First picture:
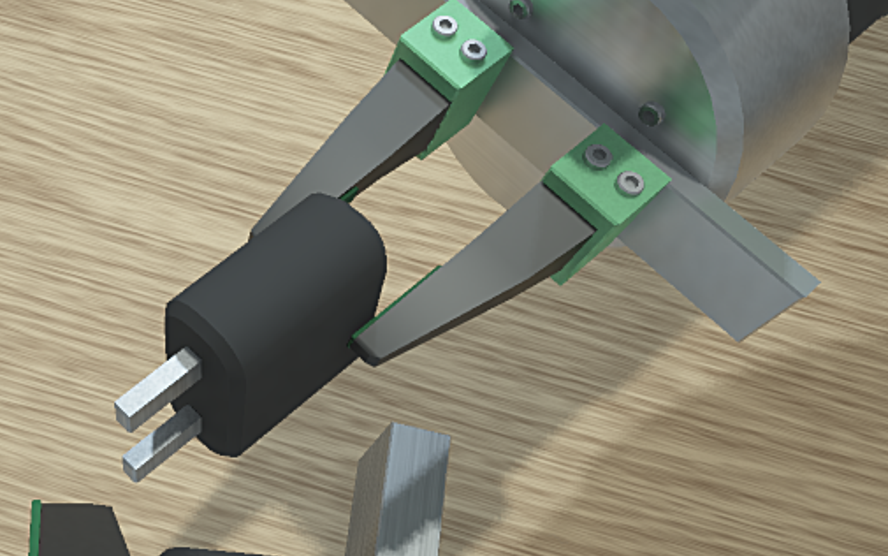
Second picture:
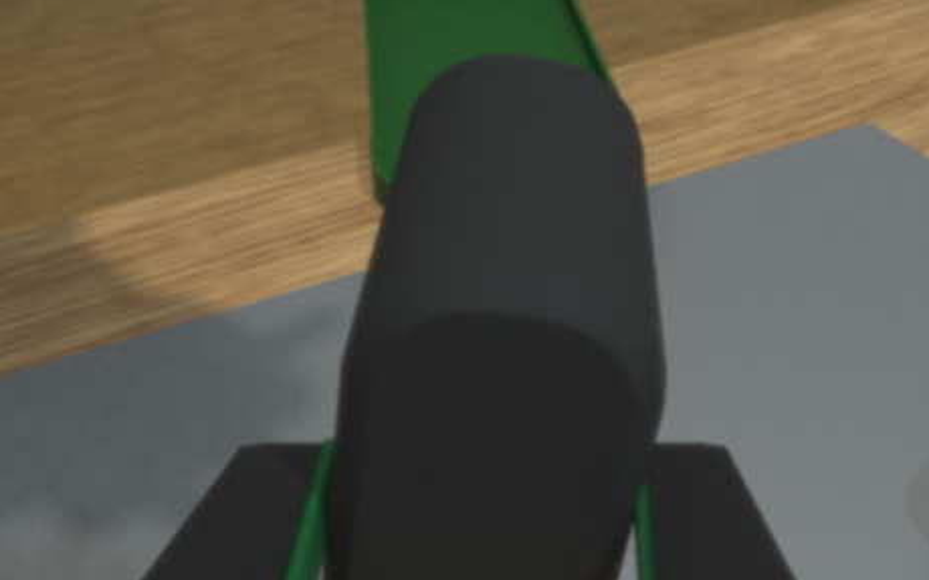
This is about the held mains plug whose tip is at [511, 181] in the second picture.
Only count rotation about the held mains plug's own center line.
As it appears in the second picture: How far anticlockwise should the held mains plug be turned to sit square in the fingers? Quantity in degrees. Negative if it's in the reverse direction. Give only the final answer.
+9.8

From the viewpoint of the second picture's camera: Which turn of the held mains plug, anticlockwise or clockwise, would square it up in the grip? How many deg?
Anticlockwise, 9.8 deg
